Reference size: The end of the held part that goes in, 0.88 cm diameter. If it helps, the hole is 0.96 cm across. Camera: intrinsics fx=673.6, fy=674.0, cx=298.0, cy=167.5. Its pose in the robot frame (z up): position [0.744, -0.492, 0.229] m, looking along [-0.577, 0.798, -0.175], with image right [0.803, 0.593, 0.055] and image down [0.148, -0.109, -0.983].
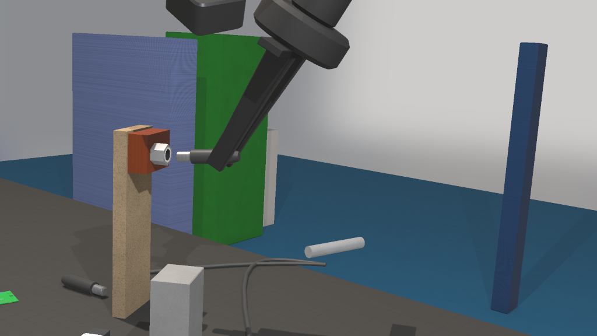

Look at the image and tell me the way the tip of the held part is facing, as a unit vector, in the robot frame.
[-0.91, -0.41, -0.09]
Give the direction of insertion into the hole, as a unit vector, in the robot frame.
[-0.92, -0.39, 0.00]
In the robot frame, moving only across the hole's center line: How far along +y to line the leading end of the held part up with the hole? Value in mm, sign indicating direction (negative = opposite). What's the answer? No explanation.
0.0
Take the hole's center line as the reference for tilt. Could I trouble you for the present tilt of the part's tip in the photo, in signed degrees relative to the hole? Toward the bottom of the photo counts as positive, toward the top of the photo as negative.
+5°
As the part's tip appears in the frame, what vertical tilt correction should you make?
Tip tilted up
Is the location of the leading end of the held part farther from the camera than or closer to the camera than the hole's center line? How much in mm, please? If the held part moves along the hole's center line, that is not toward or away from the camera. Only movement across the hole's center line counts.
0.2 mm farther
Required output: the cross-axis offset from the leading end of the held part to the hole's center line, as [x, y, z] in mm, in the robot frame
[0.0, 0.0, 0.8]
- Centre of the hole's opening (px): (167, 154)
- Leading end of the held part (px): (177, 156)
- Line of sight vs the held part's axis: 67°
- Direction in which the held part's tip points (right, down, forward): [-0.98, 0.00, 0.21]
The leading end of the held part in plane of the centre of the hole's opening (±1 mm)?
No
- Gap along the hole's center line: 8.5 mm
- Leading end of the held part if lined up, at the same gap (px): (177, 155)
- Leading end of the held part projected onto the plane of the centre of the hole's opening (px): (167, 155)
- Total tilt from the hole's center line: 5°
